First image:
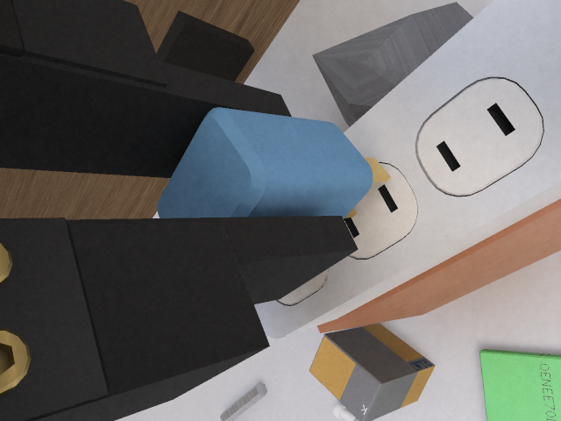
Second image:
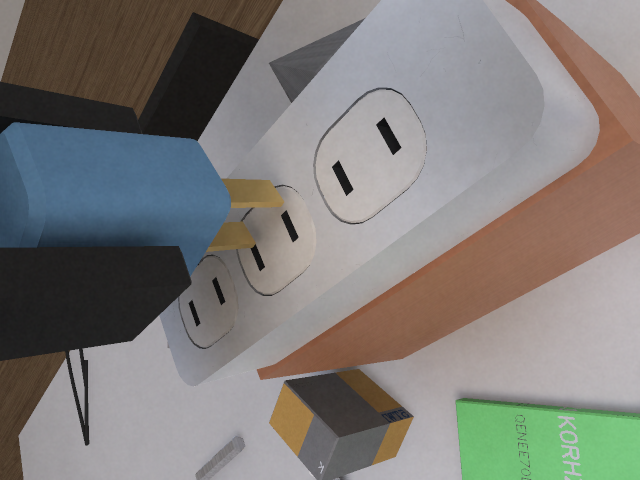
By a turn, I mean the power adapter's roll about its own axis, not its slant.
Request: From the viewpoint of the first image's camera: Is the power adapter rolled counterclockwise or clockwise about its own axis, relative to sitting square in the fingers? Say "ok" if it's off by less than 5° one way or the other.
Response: counterclockwise

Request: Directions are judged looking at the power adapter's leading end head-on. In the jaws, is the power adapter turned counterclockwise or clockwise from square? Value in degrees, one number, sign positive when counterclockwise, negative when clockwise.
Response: -10.0

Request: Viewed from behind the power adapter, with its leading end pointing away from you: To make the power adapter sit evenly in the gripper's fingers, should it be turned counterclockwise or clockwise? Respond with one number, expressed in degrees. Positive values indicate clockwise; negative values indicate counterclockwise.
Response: 10.0

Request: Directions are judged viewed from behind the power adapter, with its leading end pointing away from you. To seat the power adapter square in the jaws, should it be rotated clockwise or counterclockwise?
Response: clockwise
